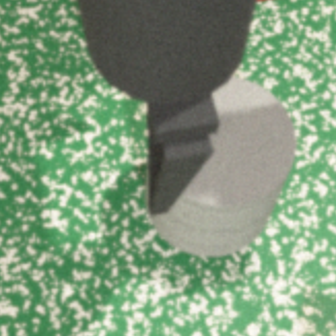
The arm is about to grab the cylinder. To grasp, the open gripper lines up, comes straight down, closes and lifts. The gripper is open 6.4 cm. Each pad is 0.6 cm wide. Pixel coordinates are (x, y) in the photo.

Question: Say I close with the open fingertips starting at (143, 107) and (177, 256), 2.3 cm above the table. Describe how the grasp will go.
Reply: It slips out as the fingers close.
